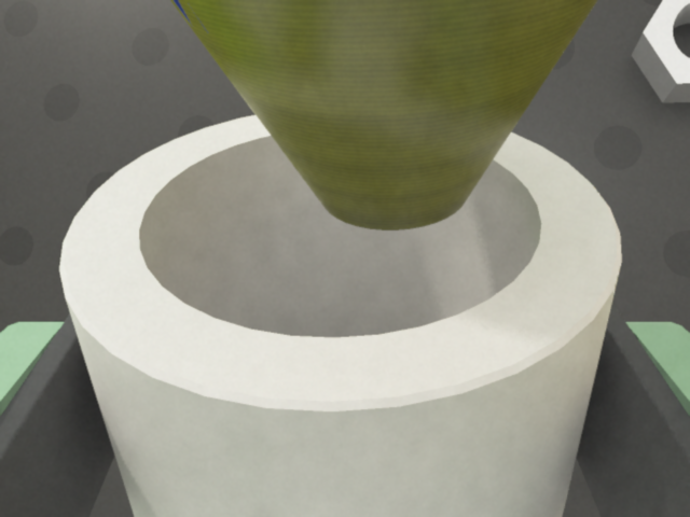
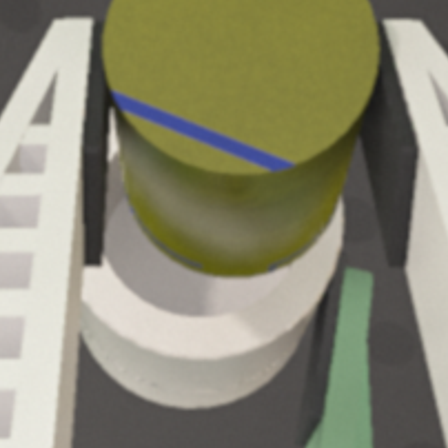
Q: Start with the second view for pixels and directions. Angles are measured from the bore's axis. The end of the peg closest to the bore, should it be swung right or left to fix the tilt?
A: It should be swung left.
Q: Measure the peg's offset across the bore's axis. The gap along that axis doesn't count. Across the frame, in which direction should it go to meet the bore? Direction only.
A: left
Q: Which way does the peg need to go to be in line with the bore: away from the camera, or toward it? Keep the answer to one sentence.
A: It needs to go toward the camera.
